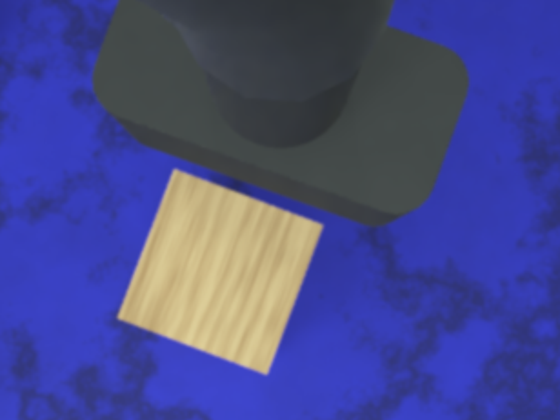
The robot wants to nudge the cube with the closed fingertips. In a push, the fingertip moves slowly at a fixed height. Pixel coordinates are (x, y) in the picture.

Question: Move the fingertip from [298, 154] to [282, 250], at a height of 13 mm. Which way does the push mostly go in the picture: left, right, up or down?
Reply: down

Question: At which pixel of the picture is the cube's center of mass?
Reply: [226, 272]

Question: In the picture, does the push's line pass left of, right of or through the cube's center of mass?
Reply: Right of it

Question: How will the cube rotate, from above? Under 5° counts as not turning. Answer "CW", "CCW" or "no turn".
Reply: CW
